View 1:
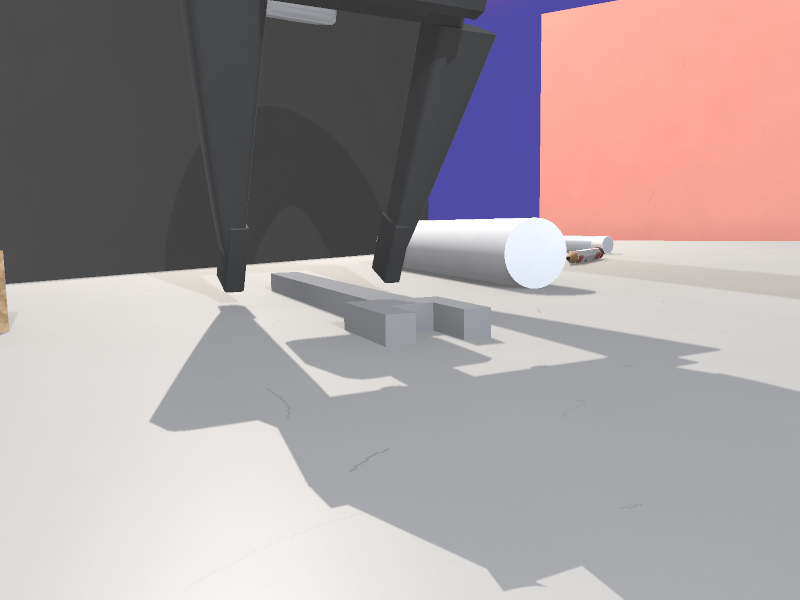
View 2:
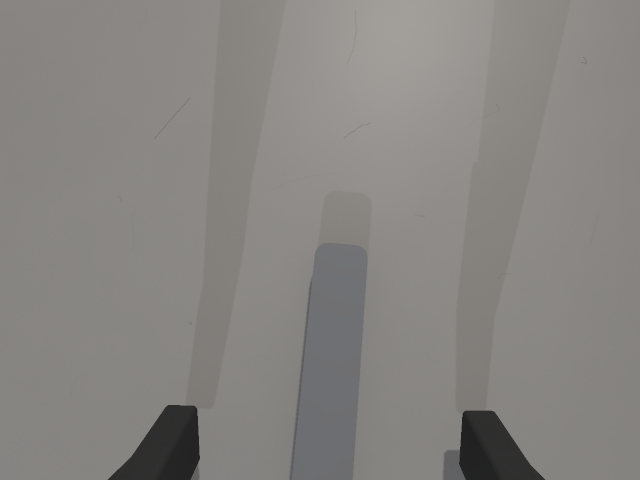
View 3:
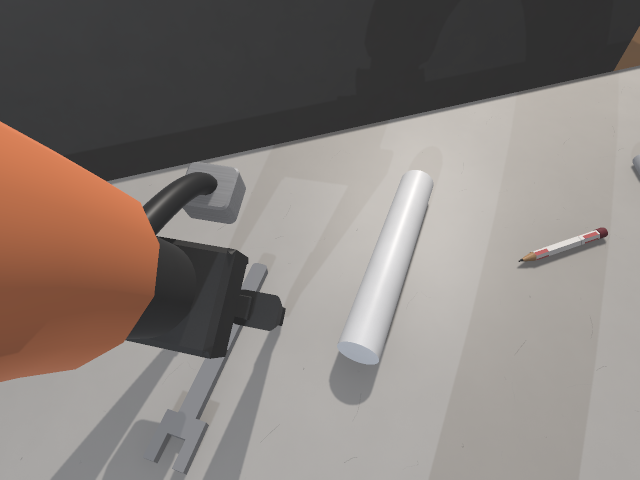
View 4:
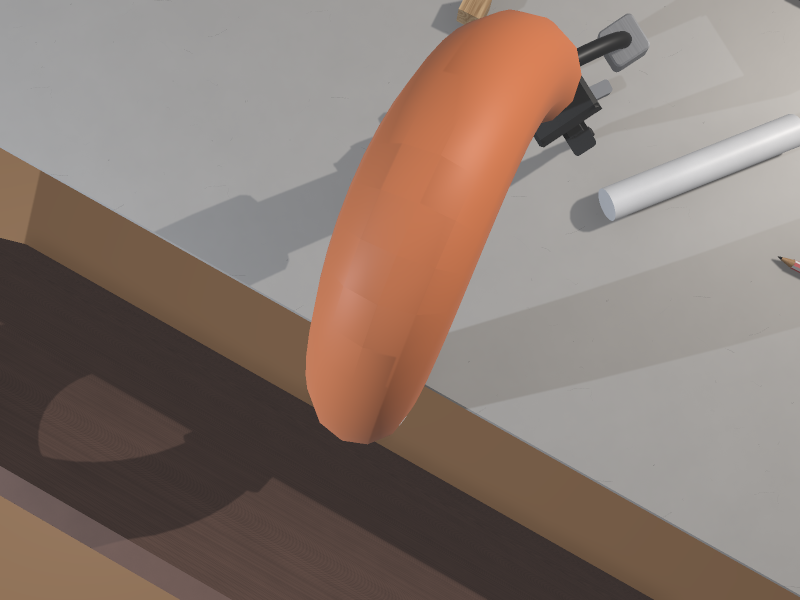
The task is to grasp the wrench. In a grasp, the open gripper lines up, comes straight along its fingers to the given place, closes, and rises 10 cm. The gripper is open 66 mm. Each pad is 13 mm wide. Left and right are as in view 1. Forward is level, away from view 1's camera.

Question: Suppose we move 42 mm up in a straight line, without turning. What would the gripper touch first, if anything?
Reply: Nothing
